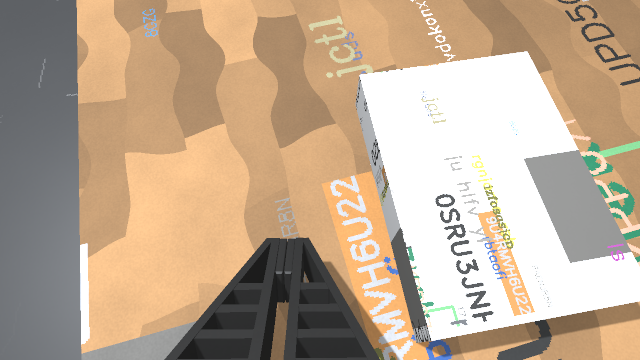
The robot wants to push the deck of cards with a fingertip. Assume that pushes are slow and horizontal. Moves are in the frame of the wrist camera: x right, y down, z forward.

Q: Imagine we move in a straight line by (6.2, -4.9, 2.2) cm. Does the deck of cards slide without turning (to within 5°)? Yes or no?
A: No
